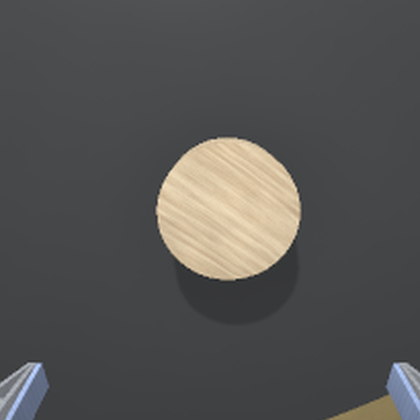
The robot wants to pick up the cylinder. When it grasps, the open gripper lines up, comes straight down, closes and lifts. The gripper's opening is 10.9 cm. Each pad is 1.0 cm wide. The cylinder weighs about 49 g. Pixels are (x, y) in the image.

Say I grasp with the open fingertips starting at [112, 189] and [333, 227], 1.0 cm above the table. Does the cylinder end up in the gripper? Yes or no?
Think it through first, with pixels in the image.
Way in: clear.
The fingers overlap it by 1.8 cm from their tips.
Width at the pads: 6.1 cm
Once gripped, the pads press on it head-on.
Weight: about 49 g
Center of mass: [228, 206], 0.1 cm horizontally from the middle of where it's gripped
The pads can hold that.
Answer: Yes
